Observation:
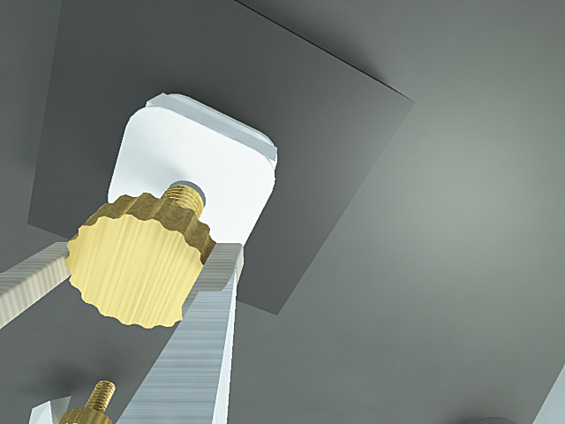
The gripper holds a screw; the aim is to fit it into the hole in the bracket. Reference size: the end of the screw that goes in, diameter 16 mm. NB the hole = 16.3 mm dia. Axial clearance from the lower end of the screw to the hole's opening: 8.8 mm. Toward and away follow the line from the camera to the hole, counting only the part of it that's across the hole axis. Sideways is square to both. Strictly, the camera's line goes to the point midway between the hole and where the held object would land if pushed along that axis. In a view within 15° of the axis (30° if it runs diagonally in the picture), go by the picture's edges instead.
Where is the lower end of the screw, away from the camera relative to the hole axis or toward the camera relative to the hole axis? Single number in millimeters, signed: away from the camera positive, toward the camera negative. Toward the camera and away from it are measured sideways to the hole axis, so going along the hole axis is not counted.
-3.0

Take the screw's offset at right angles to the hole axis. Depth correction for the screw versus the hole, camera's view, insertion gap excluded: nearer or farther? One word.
farther
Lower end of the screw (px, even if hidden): [183, 203]
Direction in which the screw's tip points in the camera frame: [0.00, -0.48, 0.88]
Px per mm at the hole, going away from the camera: 2.1
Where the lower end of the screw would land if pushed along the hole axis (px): [189, 193]
